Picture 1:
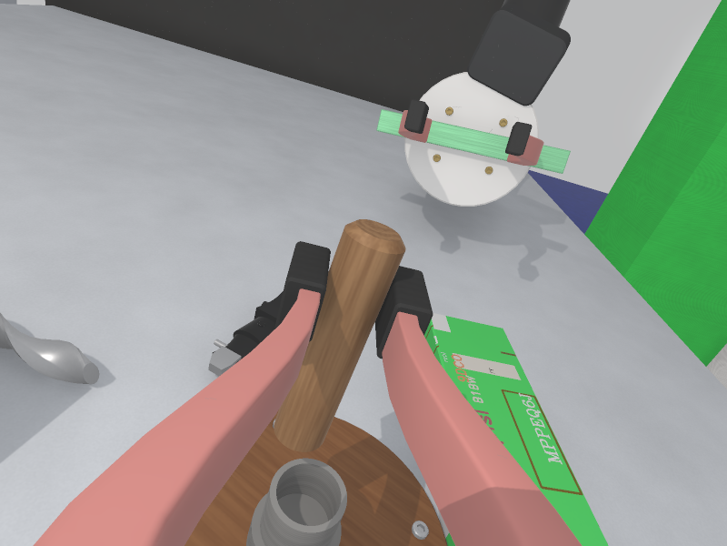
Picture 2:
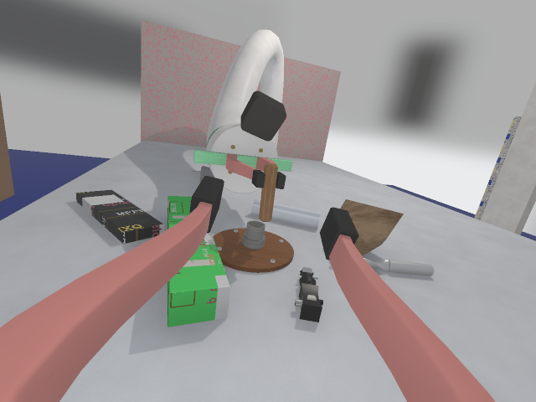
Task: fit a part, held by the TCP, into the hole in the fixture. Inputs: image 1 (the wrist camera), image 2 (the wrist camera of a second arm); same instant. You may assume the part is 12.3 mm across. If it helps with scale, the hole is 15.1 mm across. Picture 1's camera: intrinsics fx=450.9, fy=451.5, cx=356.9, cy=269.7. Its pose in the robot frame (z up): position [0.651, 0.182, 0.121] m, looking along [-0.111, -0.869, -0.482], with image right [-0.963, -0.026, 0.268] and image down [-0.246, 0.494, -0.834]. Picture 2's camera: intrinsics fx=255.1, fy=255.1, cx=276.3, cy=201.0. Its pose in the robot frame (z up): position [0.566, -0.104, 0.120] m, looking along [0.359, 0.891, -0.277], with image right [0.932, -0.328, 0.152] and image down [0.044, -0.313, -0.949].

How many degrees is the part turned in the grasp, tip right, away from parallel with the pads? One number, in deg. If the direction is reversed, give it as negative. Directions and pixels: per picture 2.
4

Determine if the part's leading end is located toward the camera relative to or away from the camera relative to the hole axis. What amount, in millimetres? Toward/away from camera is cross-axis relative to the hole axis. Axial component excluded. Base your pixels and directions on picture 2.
6.1 mm toward

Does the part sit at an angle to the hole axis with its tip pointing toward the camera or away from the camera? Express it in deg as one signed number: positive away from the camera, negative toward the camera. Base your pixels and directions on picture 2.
6

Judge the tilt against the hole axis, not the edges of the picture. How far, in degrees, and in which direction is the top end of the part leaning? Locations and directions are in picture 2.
2° to the left

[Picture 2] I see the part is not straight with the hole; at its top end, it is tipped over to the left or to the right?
It is tipped to the left.

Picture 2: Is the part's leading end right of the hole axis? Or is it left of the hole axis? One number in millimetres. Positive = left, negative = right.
-7.9

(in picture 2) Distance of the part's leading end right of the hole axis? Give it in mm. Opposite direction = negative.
7.9

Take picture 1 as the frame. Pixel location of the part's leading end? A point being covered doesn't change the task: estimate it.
[297, 435]

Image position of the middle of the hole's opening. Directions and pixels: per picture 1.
[309, 492]

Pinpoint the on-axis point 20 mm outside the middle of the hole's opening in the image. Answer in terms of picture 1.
[330, 435]

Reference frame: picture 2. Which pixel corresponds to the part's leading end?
[265, 219]

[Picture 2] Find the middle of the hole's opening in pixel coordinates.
[256, 224]

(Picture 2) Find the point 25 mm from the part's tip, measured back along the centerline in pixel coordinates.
[267, 195]

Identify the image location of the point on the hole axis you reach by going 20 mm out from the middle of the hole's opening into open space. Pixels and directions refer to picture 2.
[258, 204]

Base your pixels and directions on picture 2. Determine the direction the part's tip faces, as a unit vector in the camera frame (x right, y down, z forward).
[-0.12, 0.92, 0.37]

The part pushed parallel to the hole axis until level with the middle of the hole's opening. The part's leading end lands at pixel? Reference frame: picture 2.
[264, 227]

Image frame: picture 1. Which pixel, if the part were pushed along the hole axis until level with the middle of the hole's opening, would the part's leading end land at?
[291, 456]

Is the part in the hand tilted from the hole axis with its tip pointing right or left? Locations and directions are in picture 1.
left

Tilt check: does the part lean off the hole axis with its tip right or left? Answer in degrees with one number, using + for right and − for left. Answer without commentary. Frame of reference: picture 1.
-3
